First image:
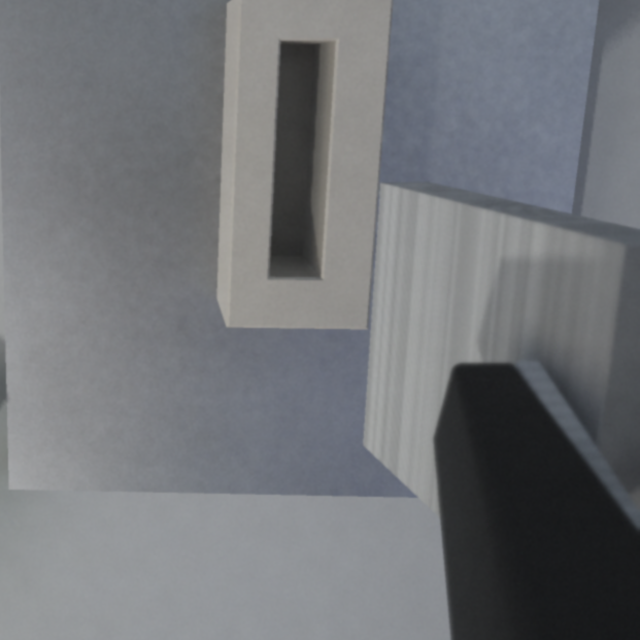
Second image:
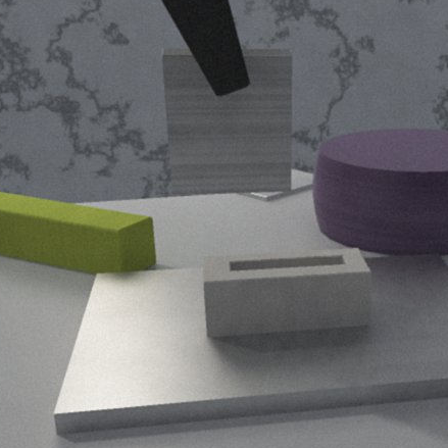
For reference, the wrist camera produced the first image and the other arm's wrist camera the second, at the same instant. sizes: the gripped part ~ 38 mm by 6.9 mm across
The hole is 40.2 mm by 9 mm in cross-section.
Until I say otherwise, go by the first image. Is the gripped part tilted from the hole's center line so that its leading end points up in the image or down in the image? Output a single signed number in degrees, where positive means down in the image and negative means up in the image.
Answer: 0.8
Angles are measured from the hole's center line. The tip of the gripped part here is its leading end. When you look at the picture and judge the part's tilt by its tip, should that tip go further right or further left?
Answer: The tip should go further right.
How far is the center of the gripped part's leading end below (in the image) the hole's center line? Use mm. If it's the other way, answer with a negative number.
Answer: 18
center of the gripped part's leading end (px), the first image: (394, 317)
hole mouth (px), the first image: (301, 162)
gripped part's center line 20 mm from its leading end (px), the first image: (472, 361)
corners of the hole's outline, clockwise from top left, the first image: (281, 40), (336, 40), (321, 278), (269, 277)
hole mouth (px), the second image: (288, 262)
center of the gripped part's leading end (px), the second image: (232, 189)
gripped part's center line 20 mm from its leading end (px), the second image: (230, 131)
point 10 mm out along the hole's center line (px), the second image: (287, 235)
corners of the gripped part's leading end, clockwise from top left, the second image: (172, 186), (289, 182), (291, 191), (172, 195)
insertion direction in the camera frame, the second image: [-0.02, 0.94, 0.35]
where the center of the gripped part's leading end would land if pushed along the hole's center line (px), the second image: (236, 274)
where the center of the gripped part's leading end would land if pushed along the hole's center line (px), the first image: (344, 268)
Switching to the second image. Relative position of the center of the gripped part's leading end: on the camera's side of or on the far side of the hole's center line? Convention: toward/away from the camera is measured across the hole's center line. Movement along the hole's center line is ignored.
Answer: camera's side
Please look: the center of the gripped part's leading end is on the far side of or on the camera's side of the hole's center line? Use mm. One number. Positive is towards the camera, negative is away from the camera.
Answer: 9
